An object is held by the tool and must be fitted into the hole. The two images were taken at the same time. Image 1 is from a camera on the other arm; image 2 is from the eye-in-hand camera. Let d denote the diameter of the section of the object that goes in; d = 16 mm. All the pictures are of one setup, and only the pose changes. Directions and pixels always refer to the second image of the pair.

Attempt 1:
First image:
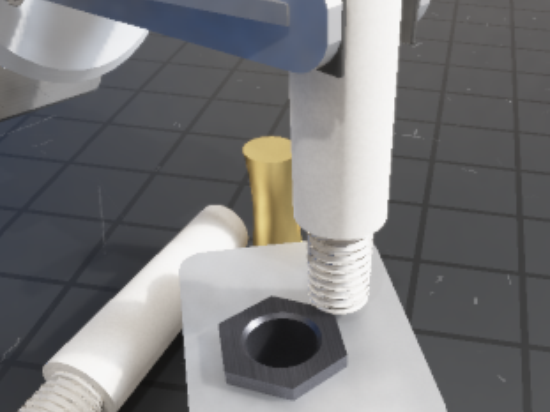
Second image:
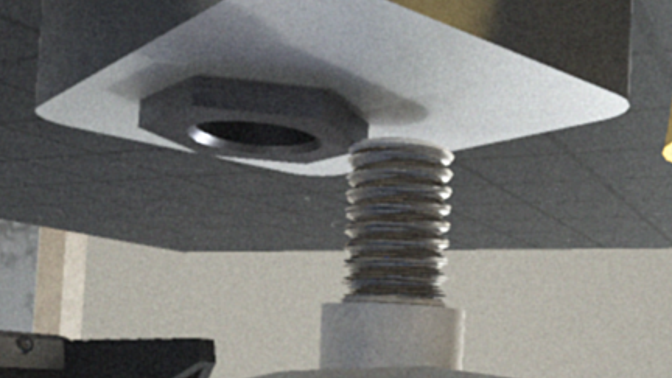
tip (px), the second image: [400, 149]
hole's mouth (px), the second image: [256, 139]
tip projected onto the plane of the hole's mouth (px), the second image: [400, 148]

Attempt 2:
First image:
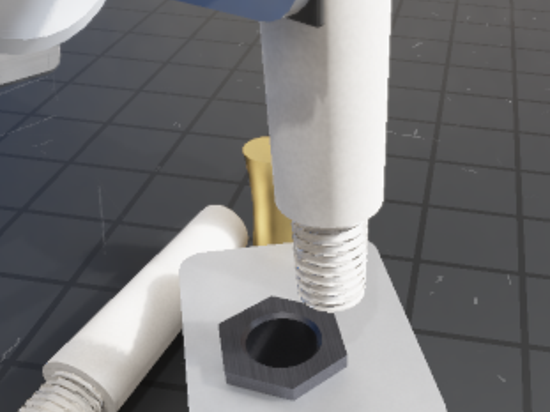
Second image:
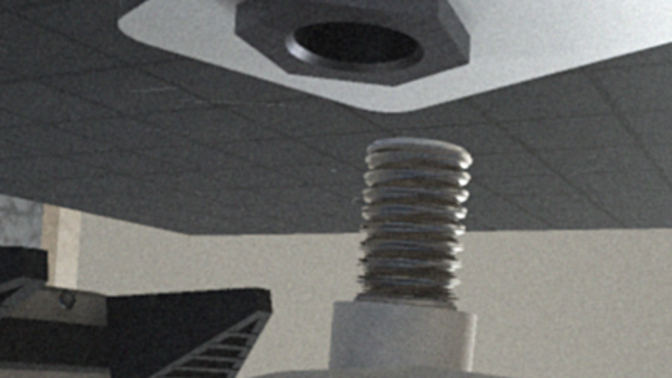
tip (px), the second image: [419, 151]
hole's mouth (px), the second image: [355, 49]
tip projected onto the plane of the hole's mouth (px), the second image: [423, 71]

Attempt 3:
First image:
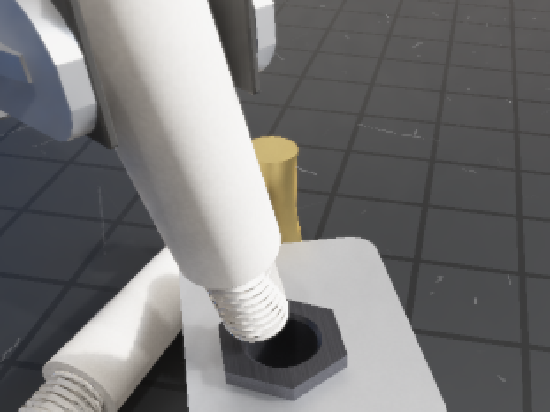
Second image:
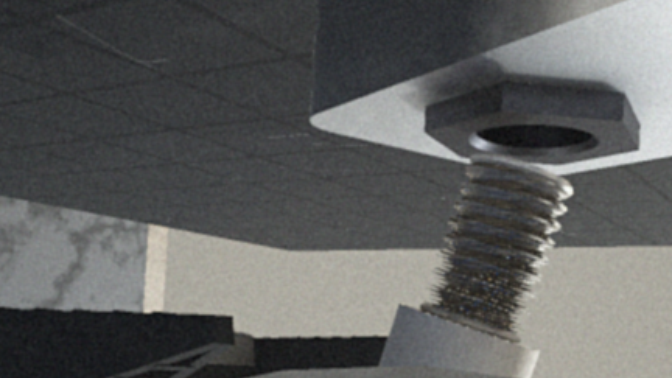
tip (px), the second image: [522, 171]
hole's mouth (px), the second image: [533, 141]
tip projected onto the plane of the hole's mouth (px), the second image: [523, 131]
